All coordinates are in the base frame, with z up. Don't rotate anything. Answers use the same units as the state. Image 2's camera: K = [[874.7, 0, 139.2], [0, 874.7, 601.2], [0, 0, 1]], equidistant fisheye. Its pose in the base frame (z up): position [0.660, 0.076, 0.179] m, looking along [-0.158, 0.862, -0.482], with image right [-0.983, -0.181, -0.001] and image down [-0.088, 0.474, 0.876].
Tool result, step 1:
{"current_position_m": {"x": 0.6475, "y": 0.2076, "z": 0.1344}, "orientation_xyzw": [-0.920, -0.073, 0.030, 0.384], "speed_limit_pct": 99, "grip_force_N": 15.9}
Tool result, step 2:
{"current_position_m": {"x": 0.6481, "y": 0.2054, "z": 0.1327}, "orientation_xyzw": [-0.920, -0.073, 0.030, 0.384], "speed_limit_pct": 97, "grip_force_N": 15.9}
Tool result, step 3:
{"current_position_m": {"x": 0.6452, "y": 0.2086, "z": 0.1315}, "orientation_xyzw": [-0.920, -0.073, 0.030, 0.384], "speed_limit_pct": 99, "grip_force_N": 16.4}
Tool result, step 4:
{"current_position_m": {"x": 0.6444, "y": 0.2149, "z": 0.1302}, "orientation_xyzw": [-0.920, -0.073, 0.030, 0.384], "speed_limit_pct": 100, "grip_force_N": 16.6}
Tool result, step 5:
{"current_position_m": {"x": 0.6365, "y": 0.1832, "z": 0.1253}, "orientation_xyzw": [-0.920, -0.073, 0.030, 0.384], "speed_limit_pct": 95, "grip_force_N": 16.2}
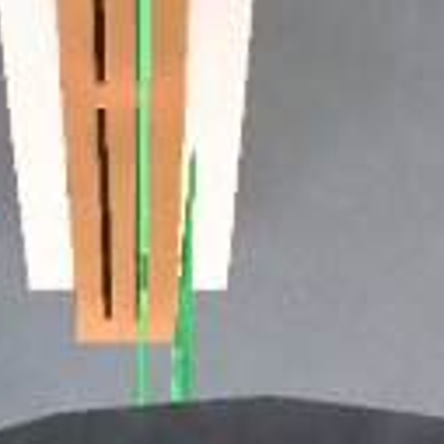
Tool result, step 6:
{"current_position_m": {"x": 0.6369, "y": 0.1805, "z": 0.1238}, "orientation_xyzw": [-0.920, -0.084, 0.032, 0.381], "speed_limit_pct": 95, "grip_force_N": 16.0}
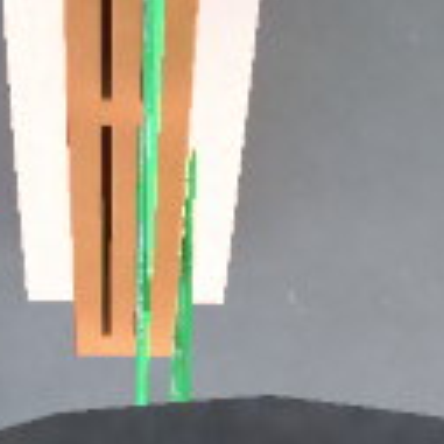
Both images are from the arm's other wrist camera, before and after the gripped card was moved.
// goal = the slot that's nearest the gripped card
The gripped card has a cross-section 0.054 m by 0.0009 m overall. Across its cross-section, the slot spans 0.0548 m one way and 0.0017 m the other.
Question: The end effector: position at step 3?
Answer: {"x": 0.6452, "y": 0.2086, "z": 0.1315}
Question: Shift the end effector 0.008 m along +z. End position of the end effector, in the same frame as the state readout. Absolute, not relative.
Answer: {"x": 0.6369, "y": 0.1805, "z": 0.1318}
